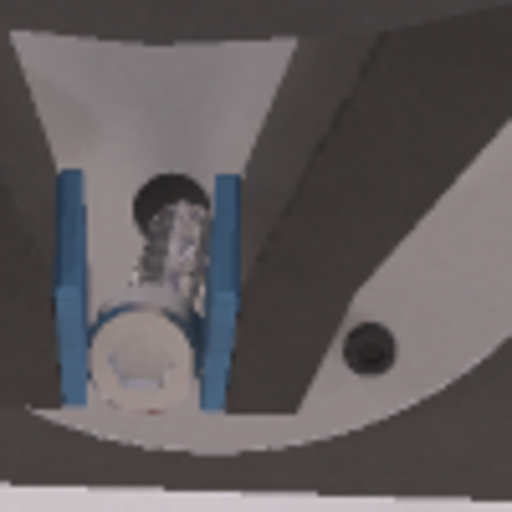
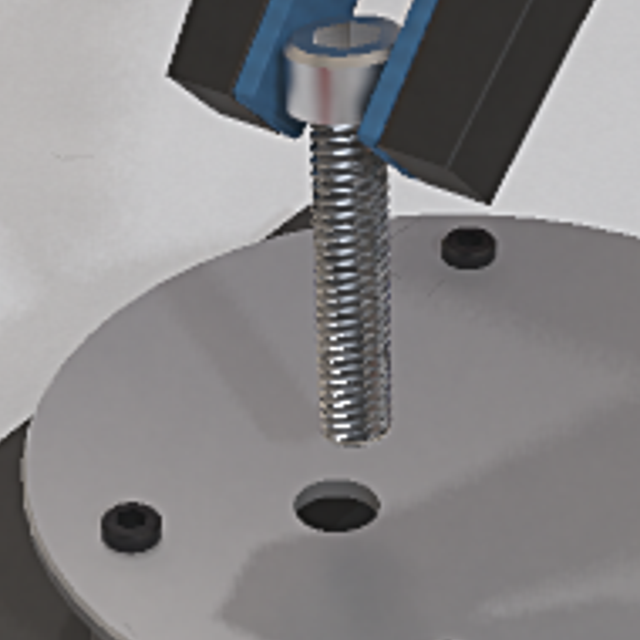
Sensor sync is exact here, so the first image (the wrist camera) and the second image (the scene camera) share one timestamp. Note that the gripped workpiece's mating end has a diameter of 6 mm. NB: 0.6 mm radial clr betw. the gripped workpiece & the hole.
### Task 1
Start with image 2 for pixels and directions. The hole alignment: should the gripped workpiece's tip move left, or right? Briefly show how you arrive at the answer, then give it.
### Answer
Tip at (355,431), hole at (336,505)
Gap along the axis ≈ 7.4 mm
Pushed straight in, it lands at (352,505)
Its miss has a component of 15.6 px right
Scale that way ≈ 12.04 px/mm
Offset = 15.6 / 12.04 = 1.3 mm
So: left

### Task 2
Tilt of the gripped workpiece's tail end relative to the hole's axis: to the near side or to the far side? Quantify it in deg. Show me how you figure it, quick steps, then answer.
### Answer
If it were straight, the gripped workpiece would be seen about 55° from end-on
It's seen about 61° from end-on
Its tail end leans 61 - 55 = 6° to the far side, so its tip points to the near side
So: far side, 6°
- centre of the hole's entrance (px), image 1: (171,210)
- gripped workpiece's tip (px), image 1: (183,234)
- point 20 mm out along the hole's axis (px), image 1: (170,298)
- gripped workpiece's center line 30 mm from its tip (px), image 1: (143,354)
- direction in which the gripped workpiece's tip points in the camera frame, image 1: [0.11, -0.51, 0.85]
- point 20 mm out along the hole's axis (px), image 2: (343,293)
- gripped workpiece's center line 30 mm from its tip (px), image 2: (347,58)
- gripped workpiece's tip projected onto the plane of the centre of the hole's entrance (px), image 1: (183,203)
